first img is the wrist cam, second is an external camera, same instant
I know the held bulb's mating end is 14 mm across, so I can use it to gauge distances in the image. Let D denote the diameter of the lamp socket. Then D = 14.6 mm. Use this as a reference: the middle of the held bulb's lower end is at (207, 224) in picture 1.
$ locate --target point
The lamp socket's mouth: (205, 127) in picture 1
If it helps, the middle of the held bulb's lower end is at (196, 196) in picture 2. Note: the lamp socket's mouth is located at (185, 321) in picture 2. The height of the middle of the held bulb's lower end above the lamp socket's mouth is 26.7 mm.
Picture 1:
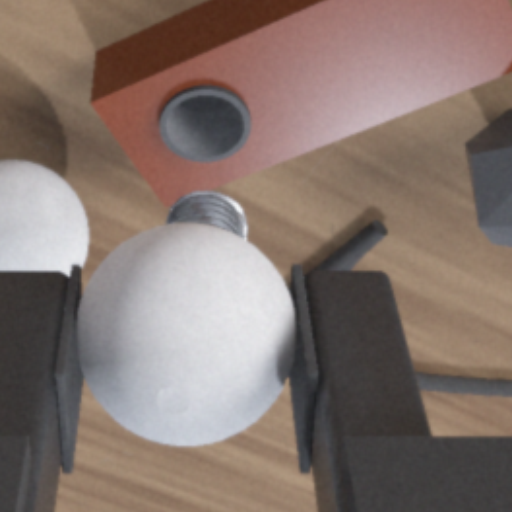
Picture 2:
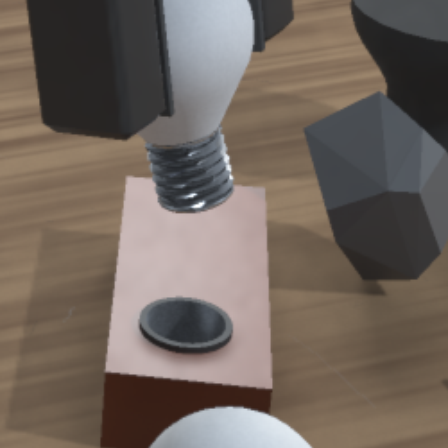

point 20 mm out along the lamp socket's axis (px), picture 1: (206, 198)
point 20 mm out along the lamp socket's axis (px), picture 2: (194, 228)
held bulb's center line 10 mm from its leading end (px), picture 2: (185, 146)
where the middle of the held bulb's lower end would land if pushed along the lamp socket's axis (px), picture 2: (185, 321)
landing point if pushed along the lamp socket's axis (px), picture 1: (205, 126)
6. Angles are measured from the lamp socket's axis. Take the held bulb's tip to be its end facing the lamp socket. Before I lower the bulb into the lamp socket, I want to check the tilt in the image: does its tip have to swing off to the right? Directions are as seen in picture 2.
No
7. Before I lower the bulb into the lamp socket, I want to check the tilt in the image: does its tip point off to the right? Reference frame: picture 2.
Yes
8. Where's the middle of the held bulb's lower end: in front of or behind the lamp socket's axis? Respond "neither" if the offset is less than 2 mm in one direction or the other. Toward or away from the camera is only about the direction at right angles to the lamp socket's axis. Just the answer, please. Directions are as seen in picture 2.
neither
